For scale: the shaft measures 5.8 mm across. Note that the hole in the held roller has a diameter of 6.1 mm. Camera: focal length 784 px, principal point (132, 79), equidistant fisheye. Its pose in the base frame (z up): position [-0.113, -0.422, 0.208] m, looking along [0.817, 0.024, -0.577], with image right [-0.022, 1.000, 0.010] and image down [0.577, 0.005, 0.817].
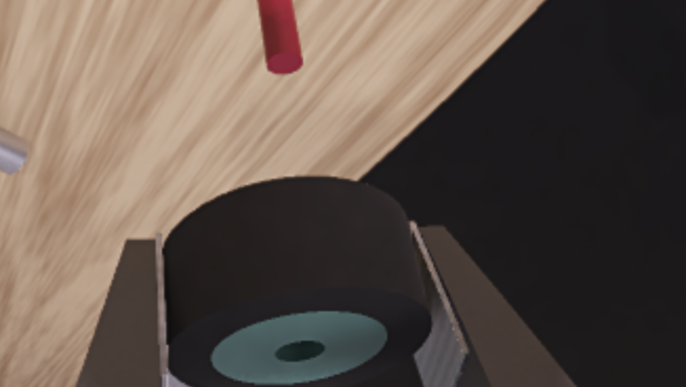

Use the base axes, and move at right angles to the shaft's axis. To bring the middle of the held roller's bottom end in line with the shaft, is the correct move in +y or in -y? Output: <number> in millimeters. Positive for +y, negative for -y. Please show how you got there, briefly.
Move right ≈ 3.2 mm, along [-0.25, 0.97, 0.00]
Move away from the camera ≈ 3.6 mm, along [0.97, 0.25, 0.00]
y: 3.2 × 0.97 + 3.6 × 0.25 = 4.0 mm
=> 4.0
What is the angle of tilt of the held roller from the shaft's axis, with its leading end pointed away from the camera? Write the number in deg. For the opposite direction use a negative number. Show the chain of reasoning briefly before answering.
If it were straight, the held roller would be seen about 68° from end-on
It's seen about 59° from end-on
Its back end leans 68 - 59 = 9° towards the camera, so its leading end points away from the camera
=> 9
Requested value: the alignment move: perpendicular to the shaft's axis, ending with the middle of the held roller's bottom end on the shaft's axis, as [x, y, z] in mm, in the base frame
[2.7, 4.0, 0.0]
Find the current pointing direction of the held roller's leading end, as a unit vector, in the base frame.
[0.15, 0.00, -0.99]
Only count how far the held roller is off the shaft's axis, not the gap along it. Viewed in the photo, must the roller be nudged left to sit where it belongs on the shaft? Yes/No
No
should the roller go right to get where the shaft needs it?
yes
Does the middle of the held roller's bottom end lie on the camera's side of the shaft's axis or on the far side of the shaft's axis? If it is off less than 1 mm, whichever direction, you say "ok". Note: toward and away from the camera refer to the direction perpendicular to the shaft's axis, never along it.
Camera's side
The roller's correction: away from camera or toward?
Away from the camera.
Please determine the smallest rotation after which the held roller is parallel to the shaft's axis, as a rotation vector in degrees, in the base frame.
[0, 9, 0]
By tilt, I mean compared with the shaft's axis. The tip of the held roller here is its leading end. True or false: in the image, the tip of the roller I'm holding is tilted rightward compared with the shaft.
False
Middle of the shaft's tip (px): (284, 63)
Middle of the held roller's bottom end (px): (285, 246)
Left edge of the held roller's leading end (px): (163, 263)
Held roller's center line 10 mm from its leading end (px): (295, 315)
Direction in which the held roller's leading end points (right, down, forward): [-0.01, -0.72, 0.69]
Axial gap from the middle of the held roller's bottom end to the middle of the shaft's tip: 31.0 mm
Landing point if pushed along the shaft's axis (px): (262, 53)
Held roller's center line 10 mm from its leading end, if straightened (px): (292, 319)
